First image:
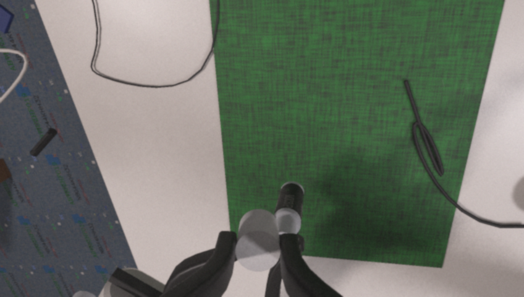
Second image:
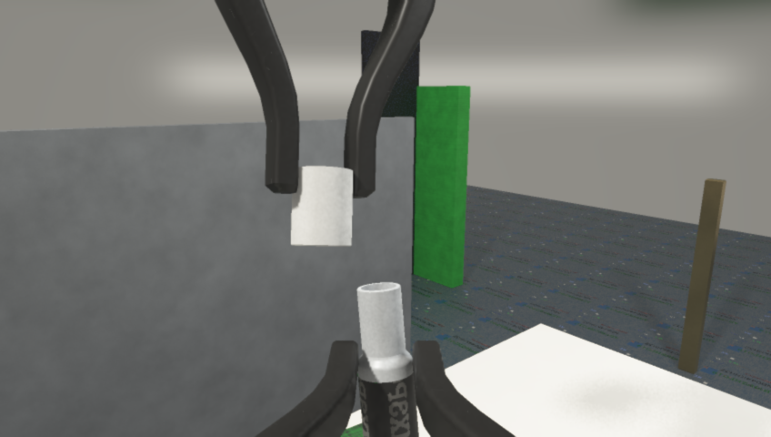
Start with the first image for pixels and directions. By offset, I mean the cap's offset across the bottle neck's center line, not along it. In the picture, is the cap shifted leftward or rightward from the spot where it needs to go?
It's shifted leftward.

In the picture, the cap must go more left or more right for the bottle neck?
More right

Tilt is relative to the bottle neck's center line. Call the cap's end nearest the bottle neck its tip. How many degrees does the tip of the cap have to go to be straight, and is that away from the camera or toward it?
4°, toward the camera

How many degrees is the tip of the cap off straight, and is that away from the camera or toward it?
4°, away from the camera

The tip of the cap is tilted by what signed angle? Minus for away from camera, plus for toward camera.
-4°

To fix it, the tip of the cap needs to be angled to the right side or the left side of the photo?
It needs to be angled to the right side.

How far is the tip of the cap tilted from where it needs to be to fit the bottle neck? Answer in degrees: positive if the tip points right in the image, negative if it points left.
-7°

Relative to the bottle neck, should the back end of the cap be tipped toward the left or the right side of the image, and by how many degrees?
Toward the left side, 7 degrees

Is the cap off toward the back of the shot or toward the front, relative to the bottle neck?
Toward the front

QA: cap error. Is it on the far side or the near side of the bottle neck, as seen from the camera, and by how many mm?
Near side, 11.3 mm

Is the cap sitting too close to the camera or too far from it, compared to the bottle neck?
Too close
